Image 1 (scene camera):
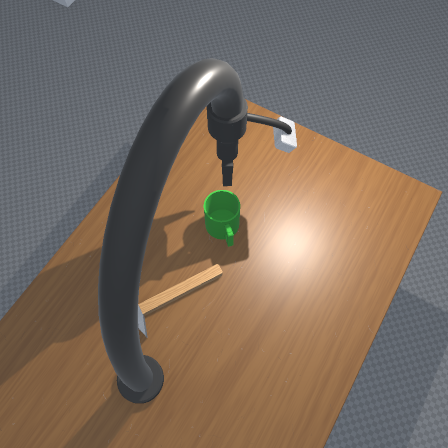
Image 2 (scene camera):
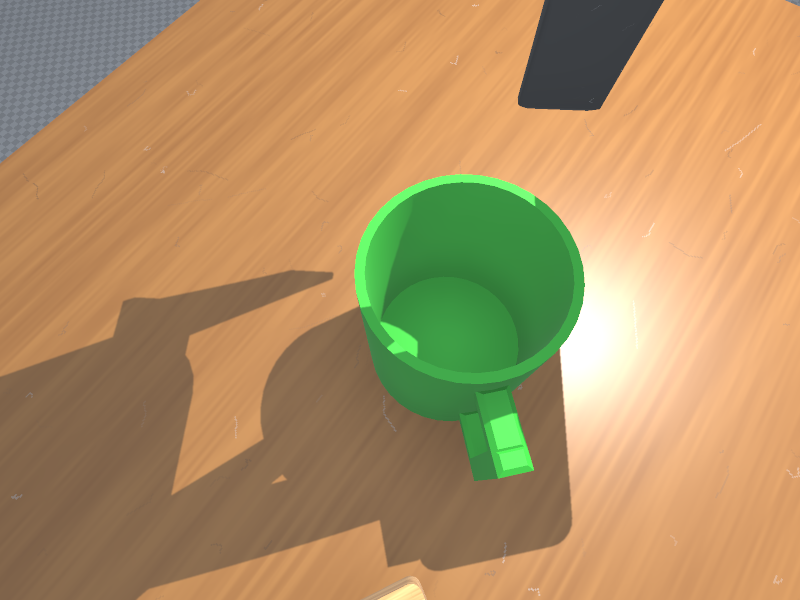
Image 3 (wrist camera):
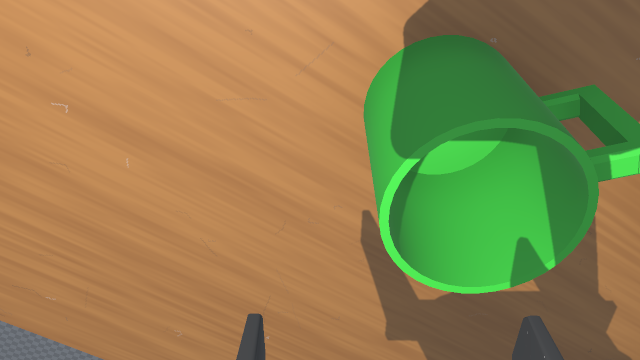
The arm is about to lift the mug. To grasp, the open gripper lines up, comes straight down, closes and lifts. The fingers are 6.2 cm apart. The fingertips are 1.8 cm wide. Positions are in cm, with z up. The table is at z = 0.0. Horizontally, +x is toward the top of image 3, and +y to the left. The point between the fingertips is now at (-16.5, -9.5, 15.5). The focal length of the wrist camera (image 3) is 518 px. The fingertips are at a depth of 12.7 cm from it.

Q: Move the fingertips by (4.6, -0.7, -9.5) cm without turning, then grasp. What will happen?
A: The fingers miss it, and close on air.

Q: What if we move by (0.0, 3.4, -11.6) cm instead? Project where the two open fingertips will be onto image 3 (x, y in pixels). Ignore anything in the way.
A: (211, 124) and (353, 125)

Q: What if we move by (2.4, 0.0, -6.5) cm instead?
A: (279, 127) and (469, 129)

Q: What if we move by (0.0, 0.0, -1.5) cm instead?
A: (269, 291) and (499, 292)

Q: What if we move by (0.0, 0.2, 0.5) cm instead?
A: (252, 352) and (514, 354)

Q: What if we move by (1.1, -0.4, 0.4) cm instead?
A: (278, 315) and (550, 317)
